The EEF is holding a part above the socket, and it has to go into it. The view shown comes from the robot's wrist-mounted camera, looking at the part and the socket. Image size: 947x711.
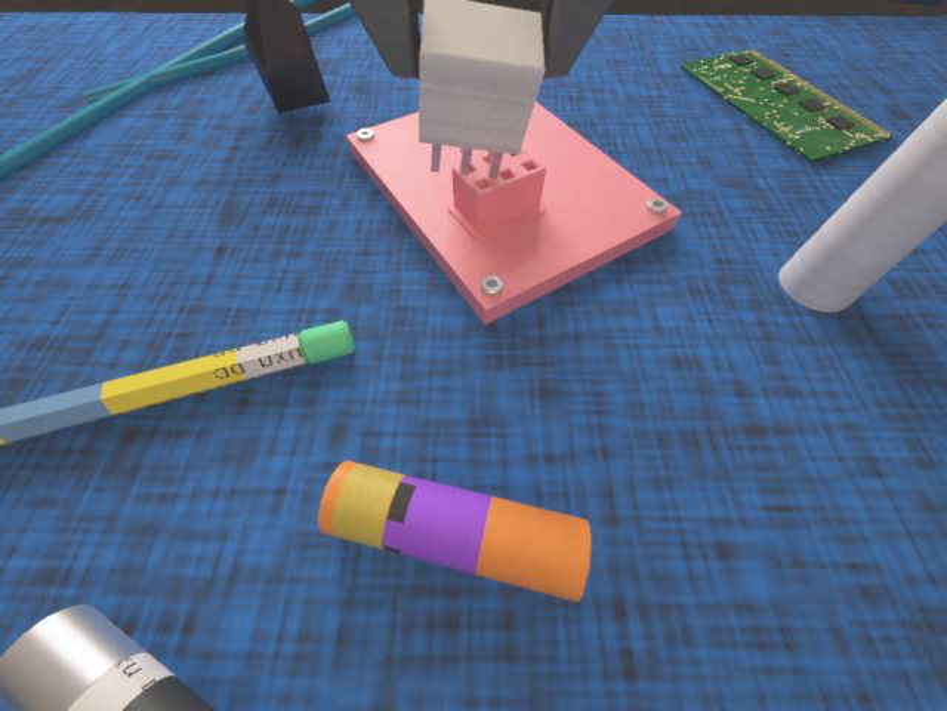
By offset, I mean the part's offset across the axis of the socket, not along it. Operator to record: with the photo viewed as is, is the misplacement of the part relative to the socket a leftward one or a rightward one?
Leftward
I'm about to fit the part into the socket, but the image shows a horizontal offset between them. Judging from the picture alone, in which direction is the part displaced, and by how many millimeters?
Left, 9.9 mm.
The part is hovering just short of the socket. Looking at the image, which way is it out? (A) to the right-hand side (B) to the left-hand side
B
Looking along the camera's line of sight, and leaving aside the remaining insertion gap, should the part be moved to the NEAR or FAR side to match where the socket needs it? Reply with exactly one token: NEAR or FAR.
FAR
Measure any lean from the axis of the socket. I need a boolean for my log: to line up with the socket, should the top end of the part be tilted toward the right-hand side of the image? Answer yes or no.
no
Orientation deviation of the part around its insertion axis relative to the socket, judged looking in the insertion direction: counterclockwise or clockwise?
clockwise
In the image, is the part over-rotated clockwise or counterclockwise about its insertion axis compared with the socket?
clockwise
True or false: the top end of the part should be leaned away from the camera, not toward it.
True
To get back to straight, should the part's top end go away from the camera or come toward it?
Away
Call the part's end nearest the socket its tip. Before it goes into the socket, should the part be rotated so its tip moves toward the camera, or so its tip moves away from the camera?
It should be rotated so its tip moves toward the camera.
